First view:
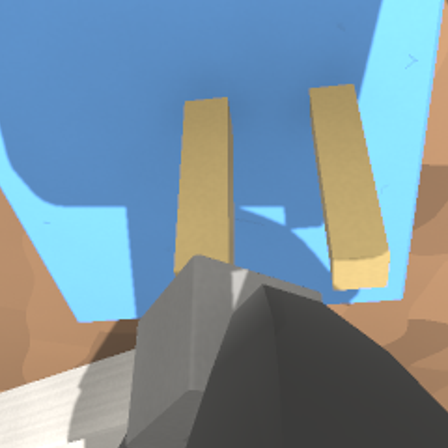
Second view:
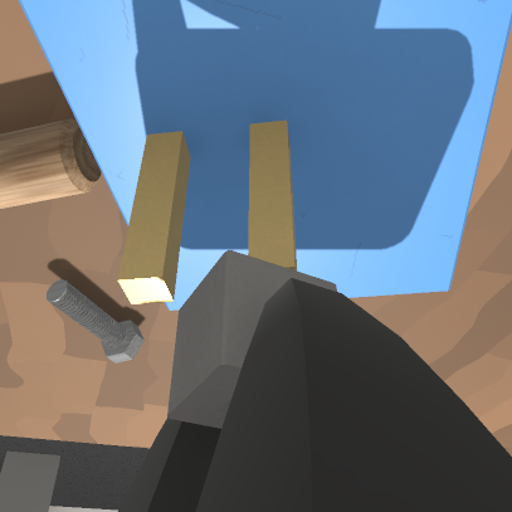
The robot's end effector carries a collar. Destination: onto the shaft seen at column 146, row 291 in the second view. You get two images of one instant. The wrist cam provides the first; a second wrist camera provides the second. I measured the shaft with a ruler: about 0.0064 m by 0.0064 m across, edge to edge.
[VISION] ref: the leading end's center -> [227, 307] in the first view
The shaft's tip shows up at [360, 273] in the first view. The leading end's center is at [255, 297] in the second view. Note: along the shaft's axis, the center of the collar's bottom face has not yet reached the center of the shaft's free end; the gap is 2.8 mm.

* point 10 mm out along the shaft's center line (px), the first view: [374, 350]
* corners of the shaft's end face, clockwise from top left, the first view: [333, 259], [390, 254], [387, 286], [333, 290]
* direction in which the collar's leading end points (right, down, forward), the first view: [0.00, -0.76, 0.65]
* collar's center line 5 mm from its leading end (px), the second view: [255, 329]
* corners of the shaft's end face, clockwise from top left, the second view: [117, 280], [162, 276], [173, 301], [131, 304]
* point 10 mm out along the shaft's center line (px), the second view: [136, 355]
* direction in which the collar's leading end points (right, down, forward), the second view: [0.00, -0.74, 0.67]
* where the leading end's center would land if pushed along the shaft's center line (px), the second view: [255, 279]
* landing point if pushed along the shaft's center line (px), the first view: [226, 287]

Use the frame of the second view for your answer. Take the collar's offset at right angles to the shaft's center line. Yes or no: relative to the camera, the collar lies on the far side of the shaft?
No

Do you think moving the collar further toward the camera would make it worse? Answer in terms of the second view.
Yes

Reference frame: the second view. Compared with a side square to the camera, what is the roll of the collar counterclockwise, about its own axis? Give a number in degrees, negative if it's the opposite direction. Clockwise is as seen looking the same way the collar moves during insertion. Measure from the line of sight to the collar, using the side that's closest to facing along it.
-28

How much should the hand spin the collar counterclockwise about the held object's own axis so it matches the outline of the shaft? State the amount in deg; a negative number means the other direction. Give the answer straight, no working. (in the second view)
35

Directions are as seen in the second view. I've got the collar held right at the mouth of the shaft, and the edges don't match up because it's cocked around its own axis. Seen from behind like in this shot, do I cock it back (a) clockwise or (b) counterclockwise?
b

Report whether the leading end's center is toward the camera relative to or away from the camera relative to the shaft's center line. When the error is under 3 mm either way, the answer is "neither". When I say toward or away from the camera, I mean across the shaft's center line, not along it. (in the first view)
neither

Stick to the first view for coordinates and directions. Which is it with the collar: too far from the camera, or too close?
Too far from the camera, 1 mm.
